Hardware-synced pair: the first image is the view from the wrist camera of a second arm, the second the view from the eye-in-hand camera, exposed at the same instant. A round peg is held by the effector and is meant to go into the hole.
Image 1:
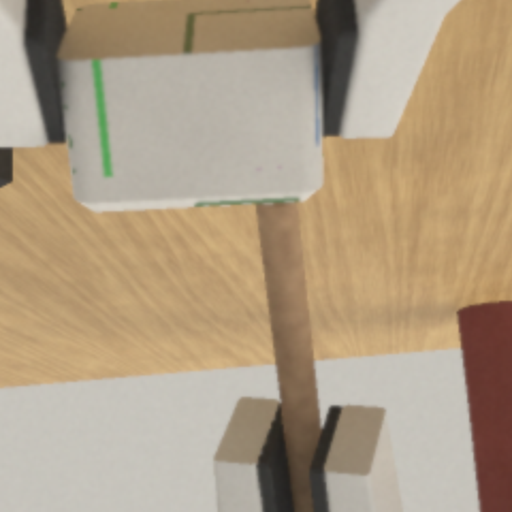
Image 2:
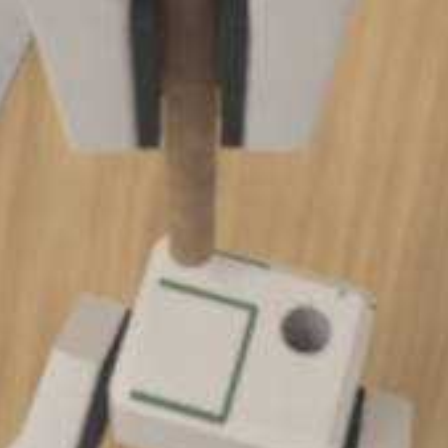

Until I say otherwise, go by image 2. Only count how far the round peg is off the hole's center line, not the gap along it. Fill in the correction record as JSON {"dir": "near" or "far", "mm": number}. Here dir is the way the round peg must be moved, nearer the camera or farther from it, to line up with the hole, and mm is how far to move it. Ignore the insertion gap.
{"dir": "near", "mm": 4}
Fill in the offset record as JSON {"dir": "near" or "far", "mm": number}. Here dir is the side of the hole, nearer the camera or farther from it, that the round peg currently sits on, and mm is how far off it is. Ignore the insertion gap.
{"dir": "far", "mm": 4}
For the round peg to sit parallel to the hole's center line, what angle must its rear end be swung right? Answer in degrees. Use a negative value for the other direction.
4
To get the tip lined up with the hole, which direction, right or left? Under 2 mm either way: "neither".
right
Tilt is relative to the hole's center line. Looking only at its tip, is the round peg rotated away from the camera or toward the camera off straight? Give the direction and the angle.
Toward the camera, 3°
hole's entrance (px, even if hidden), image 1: (147, 164)
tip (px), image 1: (275, 198)
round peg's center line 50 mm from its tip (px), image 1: (308, 475)
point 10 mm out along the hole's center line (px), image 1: (153, 231)
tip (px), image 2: (191, 247)
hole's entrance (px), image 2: (307, 328)
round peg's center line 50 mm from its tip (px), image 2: (189, 15)
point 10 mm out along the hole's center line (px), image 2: (317, 301)
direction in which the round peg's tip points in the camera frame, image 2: [0.01, 0.45, 0.89]
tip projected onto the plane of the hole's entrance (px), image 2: (188, 269)
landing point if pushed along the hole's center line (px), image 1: (273, 148)
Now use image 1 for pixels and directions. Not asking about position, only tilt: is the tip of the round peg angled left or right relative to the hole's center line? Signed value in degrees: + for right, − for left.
-4
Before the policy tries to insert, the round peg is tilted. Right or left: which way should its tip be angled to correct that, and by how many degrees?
Right, 4 degrees
